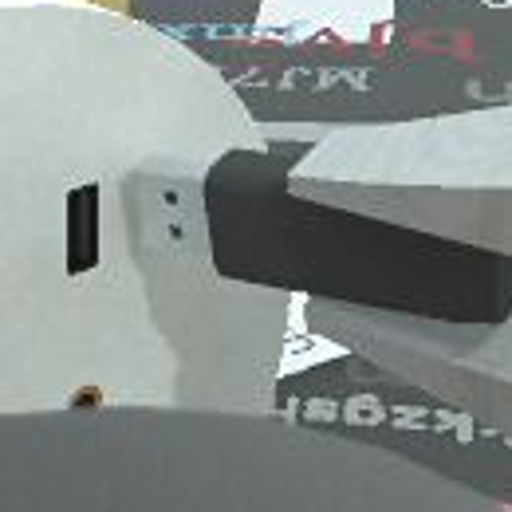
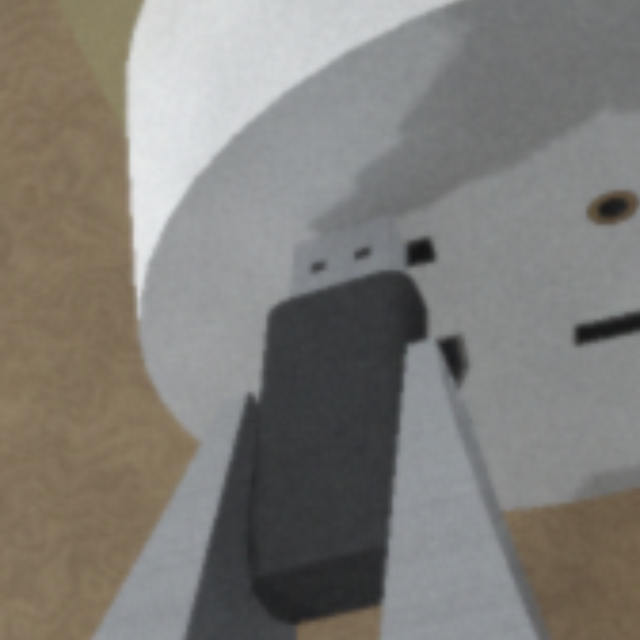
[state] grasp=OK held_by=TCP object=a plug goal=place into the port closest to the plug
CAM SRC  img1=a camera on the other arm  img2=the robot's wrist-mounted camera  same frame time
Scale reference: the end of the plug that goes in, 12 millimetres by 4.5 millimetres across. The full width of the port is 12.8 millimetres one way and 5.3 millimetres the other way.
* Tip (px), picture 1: (146, 200)
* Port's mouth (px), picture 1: (82, 229)
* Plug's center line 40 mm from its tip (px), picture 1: (436, 247)
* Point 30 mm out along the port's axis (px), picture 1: (237, 313)
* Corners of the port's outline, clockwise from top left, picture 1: (66, 191), (98, 180), (98, 265), (67, 277)
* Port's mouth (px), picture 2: (382, 260)
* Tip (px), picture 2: (349, 243)
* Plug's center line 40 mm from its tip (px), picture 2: (341, 512)
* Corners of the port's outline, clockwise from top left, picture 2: (325, 260), (430, 235), (437, 261), (334, 284)
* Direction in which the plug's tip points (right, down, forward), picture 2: [0.04, -0.66, 0.75]
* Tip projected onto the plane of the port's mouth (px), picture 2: (345, 223)
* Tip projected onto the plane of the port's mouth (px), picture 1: (132, 193)

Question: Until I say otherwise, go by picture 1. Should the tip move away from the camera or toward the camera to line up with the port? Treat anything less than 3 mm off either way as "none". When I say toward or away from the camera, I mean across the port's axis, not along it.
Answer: Toward

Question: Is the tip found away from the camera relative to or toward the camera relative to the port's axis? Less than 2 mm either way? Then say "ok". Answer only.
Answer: Away

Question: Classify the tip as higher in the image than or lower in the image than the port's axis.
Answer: Higher

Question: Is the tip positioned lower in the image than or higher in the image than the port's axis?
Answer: Higher

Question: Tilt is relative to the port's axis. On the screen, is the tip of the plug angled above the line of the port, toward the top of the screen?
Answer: No

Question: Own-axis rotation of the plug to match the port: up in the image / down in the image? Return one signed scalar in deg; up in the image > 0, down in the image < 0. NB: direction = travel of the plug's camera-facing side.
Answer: 10

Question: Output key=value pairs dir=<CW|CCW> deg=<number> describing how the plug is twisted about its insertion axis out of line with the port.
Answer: dir=CCW deg=10

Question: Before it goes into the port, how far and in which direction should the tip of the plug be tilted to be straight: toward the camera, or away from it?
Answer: 10° away from the camera

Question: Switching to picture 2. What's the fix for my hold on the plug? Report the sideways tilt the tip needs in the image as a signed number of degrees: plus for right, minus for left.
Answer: -7°

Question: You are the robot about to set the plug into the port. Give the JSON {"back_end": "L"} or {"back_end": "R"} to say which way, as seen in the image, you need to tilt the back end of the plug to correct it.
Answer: {"back_end": "R"}

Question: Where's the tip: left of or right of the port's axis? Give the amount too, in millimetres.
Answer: Left, 3.4 mm
